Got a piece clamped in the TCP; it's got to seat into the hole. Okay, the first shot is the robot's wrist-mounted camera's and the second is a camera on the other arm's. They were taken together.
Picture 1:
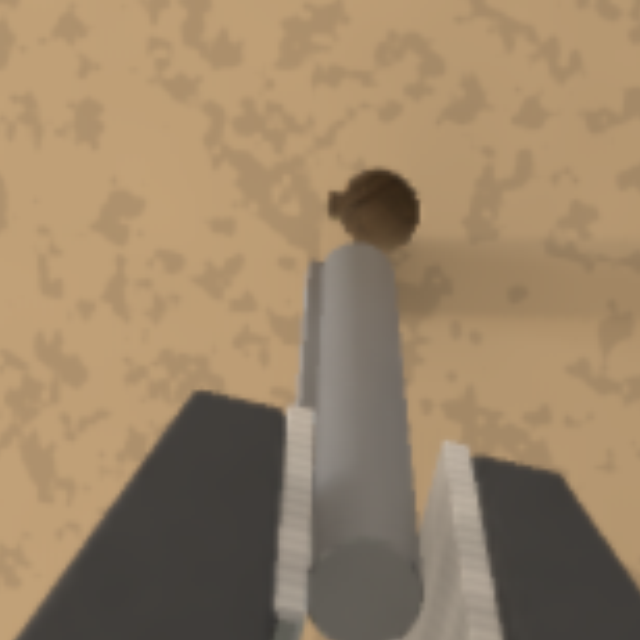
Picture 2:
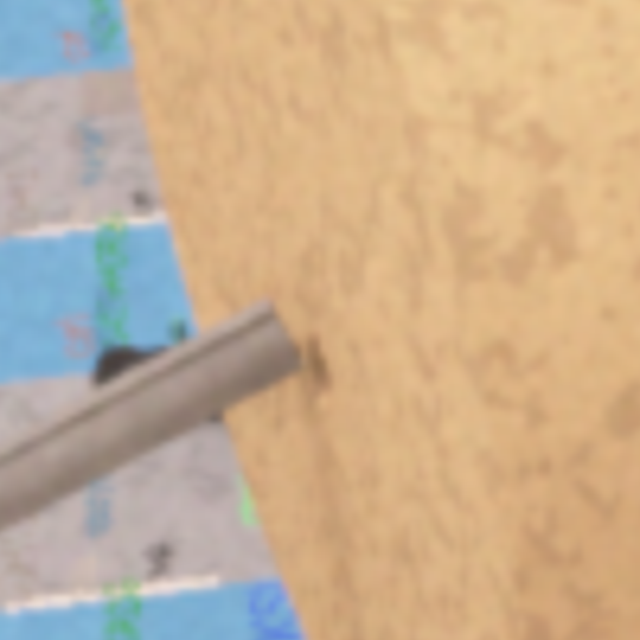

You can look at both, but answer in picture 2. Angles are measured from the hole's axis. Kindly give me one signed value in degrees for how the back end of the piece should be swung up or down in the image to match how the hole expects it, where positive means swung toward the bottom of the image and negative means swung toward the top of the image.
-13°

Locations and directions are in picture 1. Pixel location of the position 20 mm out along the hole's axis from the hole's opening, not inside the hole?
[325, 244]

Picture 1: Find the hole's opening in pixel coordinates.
[379, 210]

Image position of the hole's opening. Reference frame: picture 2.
[321, 376]

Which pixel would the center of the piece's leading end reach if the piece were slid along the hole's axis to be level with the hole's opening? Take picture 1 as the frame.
[359, 276]

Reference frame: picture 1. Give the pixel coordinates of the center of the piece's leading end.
[356, 279]

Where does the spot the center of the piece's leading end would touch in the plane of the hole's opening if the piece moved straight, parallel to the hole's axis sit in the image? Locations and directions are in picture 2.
[298, 332]

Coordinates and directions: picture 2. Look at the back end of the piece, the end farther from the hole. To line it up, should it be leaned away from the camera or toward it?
Toward it

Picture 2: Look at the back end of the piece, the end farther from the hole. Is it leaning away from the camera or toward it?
Away

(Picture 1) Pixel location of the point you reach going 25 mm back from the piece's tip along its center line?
[358, 345]

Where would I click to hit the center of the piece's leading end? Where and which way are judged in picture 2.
[288, 335]

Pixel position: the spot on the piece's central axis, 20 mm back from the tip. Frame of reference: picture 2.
[136, 417]

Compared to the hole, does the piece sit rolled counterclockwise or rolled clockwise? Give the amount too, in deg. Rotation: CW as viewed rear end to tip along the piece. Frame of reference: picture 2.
Clockwise, 10°

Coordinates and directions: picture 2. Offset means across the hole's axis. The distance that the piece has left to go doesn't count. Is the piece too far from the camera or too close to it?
Too far from the camera, by 5.5 mm.

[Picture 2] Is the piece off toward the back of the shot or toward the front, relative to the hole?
Toward the back

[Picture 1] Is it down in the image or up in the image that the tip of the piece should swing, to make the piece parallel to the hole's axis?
Down

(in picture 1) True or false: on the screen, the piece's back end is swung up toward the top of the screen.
False
